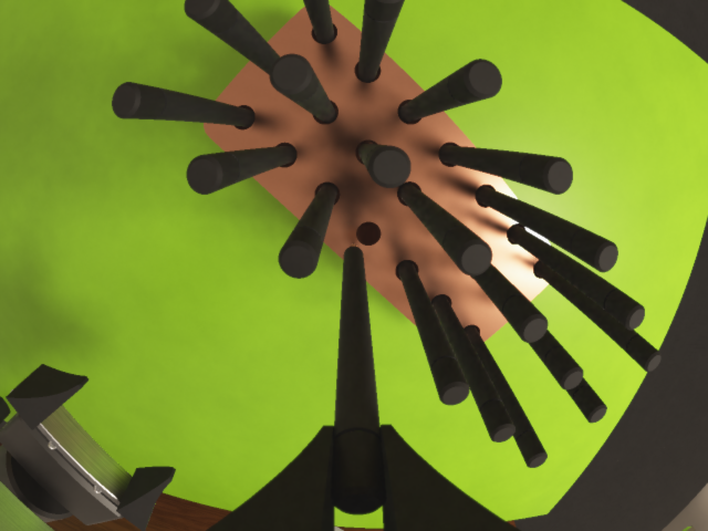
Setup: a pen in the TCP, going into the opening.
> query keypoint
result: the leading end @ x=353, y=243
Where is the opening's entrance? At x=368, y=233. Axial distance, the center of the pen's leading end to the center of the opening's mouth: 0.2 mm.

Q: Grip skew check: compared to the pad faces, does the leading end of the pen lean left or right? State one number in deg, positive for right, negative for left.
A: 0
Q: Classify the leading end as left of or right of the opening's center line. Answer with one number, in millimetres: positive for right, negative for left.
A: -9
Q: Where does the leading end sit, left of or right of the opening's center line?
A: left
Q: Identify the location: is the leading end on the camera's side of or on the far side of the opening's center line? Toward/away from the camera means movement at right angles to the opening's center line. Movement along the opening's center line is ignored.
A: far side
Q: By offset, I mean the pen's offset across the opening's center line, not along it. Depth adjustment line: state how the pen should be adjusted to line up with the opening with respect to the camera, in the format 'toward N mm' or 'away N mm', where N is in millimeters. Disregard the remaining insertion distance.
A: toward 5 mm
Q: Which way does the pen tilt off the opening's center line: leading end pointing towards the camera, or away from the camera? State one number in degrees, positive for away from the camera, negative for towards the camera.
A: 0
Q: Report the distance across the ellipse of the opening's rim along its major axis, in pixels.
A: 25 px
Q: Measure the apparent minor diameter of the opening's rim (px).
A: 24 px
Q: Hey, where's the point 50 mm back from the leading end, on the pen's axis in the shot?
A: x=354, y=279
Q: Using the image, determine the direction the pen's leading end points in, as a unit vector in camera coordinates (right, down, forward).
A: [-0.01, -0.35, 0.94]
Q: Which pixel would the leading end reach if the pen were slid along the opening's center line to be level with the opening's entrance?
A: x=353, y=243
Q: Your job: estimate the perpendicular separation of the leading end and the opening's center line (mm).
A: 10 mm
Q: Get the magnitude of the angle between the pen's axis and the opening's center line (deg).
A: 0 degrees
